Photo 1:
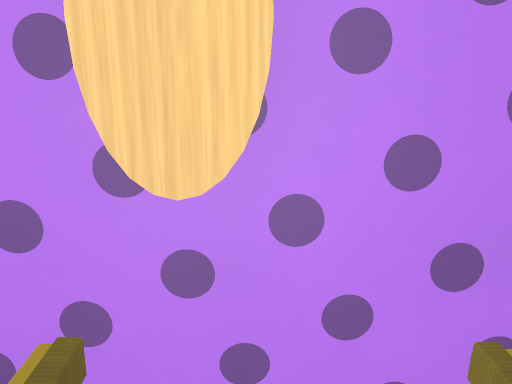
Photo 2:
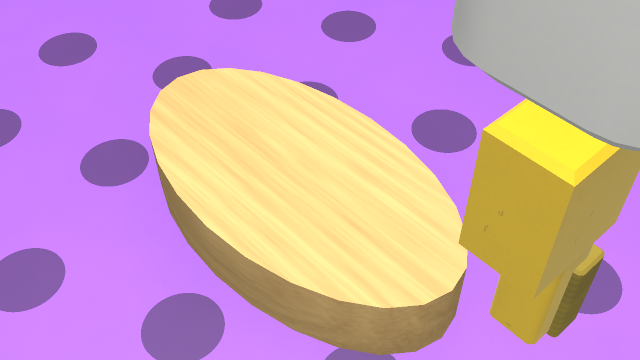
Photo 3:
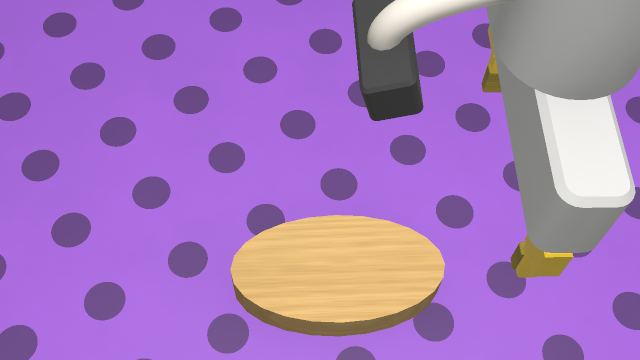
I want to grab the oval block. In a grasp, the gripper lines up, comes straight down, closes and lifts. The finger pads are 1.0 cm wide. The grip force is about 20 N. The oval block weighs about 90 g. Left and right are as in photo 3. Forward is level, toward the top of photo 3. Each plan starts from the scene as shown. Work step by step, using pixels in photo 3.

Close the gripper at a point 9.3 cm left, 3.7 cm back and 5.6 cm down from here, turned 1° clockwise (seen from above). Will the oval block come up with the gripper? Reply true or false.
Open fingertips: (331, 192) and (334, 358)
Their height above the table: 1.4 cm
Way in: clear.
The fingers overlap it by 0.9 cm from their tips.
Width at the pads: 6.6 cm
Once gripped, the pads press on it head-on.
Weight: about 90 g
Center of mass: (337, 274), 0.3 cm horizontally from the middle of where it's gripped
The pads can hold that.
Answer: true

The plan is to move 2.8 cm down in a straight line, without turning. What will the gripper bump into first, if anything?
Path of the gripper's tip: (506, 169) to (495, 194)
Height above the table: 7.1 cm to 4.2 cm
Nothing is in the way.
Answer: Nothing
